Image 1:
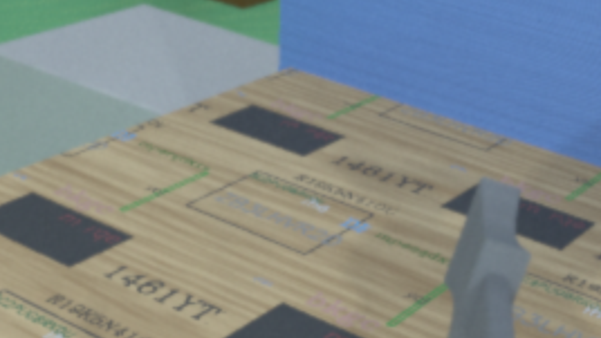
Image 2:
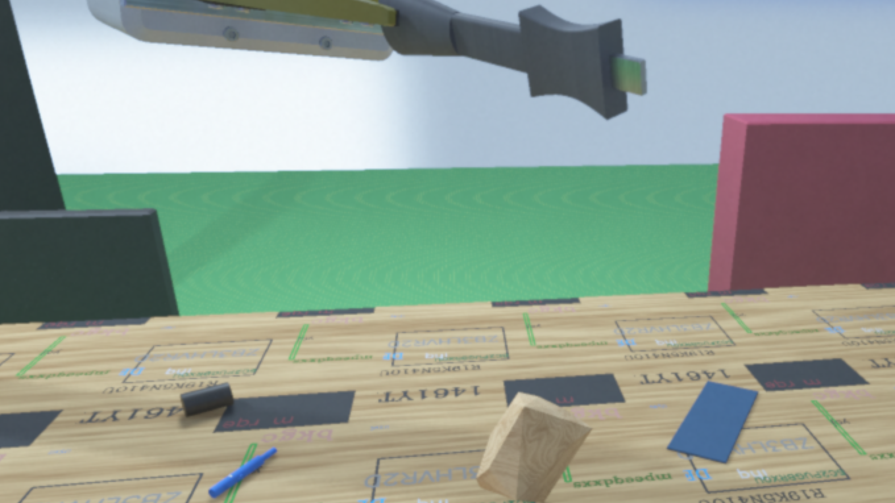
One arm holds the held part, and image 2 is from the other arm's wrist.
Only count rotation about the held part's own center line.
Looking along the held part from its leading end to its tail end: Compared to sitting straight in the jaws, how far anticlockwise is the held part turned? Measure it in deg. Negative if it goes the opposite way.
20
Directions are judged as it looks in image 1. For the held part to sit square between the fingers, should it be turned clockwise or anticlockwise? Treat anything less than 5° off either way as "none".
anticlockwise
